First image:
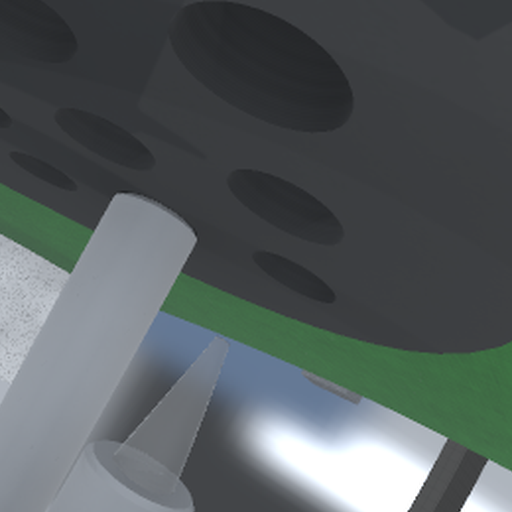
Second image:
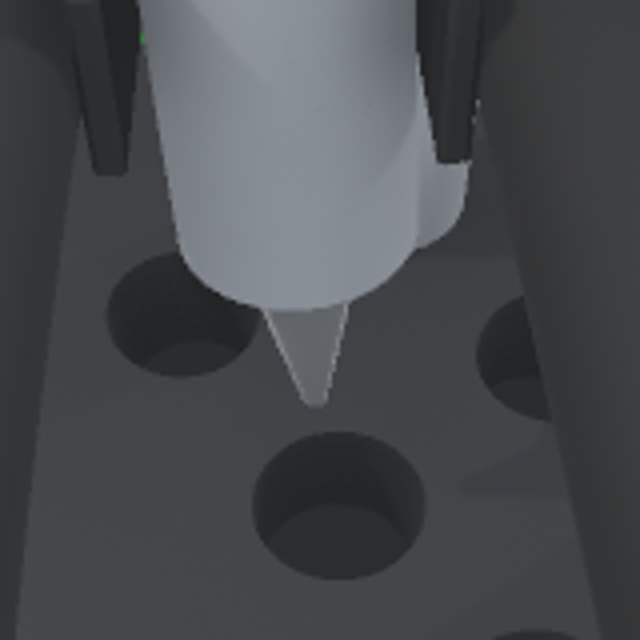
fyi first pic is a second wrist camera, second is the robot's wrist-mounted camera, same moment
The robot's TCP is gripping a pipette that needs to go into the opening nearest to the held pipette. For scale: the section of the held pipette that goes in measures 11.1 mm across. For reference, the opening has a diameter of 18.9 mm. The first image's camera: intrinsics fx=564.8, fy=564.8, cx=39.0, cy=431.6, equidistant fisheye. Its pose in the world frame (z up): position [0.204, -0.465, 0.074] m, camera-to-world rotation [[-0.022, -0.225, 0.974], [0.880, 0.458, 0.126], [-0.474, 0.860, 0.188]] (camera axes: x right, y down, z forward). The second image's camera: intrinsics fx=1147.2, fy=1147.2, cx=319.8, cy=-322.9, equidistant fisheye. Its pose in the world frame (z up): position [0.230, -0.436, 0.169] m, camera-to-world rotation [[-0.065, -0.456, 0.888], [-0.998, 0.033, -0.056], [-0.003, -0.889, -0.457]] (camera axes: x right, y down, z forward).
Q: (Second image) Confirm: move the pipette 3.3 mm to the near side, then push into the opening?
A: No. Swing the pipette's rear end 3° right and 10° to the near side, pivoting on its tip. Then make that move, and slide it straight in.
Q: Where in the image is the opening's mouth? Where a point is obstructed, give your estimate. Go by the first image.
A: (284, 208)
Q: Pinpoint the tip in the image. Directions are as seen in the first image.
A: (223, 339)
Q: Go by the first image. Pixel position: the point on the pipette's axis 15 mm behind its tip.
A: (172, 425)
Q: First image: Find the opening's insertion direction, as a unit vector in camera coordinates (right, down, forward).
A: [0.47, -0.86, -0.19]
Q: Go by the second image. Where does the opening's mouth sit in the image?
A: (338, 504)
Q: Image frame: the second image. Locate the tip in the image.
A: (315, 398)
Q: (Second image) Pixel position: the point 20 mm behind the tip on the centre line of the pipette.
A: (301, 262)
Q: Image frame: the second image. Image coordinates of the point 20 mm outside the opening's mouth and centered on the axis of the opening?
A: (340, 431)
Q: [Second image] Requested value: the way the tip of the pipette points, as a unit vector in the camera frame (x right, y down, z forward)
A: [0.05, 0.95, 0.30]
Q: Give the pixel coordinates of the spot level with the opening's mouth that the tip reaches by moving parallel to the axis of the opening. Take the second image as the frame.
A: (316, 478)
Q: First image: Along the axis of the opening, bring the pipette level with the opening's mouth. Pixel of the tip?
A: (286, 219)
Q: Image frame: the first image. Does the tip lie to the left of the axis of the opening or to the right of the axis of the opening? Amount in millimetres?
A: 1.0 mm right
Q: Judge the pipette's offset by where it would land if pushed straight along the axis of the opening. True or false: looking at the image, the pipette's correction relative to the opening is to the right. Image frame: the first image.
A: False
